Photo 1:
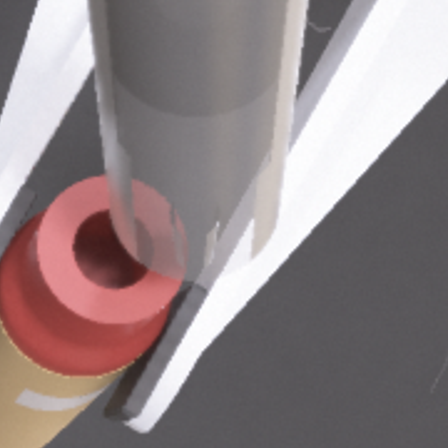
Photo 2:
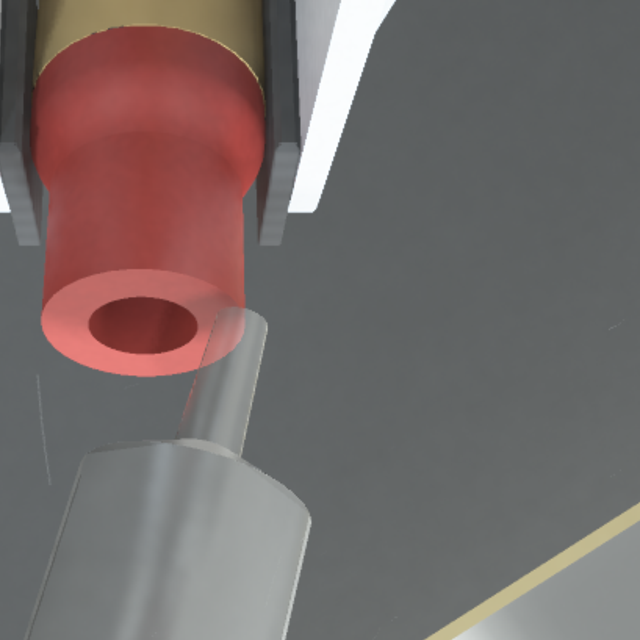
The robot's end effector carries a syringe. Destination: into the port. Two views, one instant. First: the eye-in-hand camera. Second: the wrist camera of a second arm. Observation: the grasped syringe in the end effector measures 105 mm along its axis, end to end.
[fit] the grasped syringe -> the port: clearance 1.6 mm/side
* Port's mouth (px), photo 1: [113, 249]
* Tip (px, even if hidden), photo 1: [194, 253]
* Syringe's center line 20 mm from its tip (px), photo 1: [195, 167]
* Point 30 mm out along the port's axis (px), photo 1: [183, 155]
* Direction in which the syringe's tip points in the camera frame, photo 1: [0.00, 0.34, 0.94]
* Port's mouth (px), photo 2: [143, 326]
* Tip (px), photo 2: [242, 322]
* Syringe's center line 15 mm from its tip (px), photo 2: [185, 528]
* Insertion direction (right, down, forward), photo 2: [0.01, -0.91, 0.41]
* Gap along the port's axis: 1.4 mm
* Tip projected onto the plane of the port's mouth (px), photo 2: [241, 303]
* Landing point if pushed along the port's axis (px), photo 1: [191, 256]
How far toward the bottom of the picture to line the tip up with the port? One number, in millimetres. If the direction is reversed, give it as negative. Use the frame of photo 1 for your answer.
-0.3
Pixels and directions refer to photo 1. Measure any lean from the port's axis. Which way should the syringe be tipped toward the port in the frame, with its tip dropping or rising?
rising
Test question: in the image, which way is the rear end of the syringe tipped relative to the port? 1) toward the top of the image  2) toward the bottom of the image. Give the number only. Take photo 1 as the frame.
1
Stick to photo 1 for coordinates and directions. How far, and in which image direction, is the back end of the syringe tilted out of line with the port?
12.4° to the left
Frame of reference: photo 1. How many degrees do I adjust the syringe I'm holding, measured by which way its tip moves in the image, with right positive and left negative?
-12.4°
